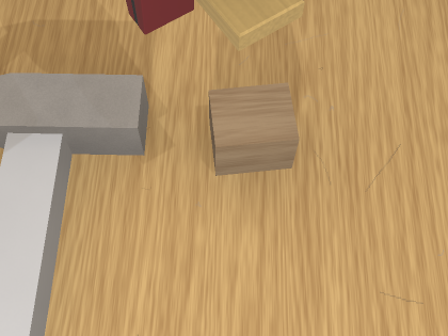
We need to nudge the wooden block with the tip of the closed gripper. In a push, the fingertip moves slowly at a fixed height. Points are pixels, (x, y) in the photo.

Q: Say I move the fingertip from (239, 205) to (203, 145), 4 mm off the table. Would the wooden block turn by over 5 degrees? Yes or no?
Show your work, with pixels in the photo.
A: In the photo, it goes mostly up.
The center of mass is at (251, 130). Projected to the push's height, it's at (250, 140).
The push's line passes left of the center of mass.
Pushing up, left of the center of mass, turns it clockwise.
Answer: Yes
